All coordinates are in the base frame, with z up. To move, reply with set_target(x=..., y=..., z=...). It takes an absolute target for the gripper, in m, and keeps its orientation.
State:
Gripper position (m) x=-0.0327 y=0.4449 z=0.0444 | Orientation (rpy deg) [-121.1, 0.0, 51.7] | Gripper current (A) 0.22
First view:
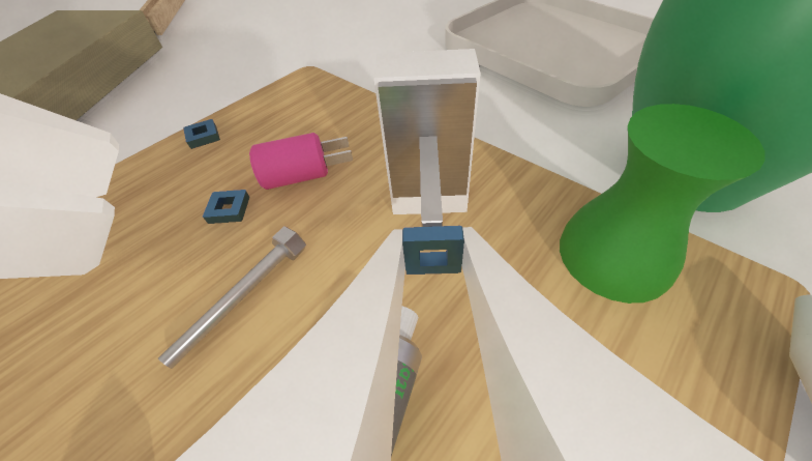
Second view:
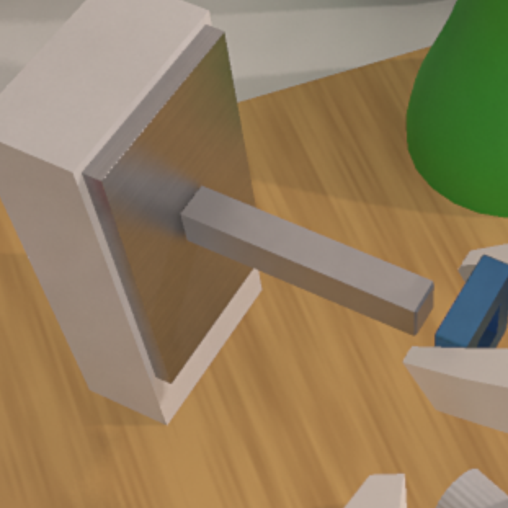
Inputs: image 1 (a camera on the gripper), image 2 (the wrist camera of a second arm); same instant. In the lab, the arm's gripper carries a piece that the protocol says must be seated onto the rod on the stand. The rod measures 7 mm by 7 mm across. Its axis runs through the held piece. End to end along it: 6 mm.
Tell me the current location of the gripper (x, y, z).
x=-0.0327 y=0.4449 z=0.0444
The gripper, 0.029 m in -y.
set_target(x=-0.0327, y=0.4159, z=0.0444)
